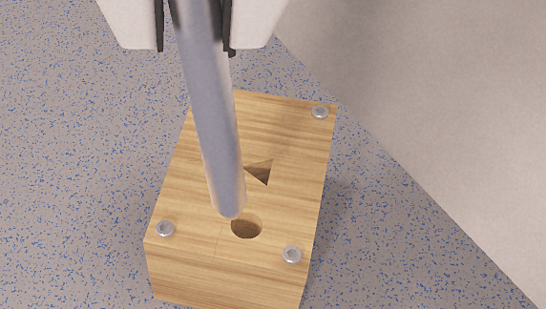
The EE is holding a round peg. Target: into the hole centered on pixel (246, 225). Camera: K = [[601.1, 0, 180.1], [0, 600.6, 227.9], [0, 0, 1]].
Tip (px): x=231, y=212
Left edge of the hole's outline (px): x=230, y=224
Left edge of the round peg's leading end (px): x=222, y=213
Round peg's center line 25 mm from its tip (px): x=220, y=152
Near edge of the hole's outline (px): x=245, y=239
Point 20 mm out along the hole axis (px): x=249, y=187
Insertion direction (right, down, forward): [0.05, 0.53, 0.85]
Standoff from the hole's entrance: 19 mm
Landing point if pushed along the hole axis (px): x=229, y=248
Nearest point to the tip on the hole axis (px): x=249, y=188
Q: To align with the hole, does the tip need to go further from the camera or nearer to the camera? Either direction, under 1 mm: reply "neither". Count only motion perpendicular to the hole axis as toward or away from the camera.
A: Further
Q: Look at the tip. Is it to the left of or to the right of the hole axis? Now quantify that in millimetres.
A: Left, 5 mm
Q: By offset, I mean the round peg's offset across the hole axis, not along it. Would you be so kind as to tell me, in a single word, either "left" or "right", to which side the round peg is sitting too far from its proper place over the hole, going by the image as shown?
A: left
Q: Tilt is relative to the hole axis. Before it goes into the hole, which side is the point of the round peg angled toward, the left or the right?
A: It's angled toward the right.
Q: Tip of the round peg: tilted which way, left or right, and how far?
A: 8° to the right
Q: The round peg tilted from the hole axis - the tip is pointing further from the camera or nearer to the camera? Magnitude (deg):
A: Nearer, 2°
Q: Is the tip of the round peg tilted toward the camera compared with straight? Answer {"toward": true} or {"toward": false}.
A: {"toward": true}
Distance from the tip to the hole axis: 10 mm
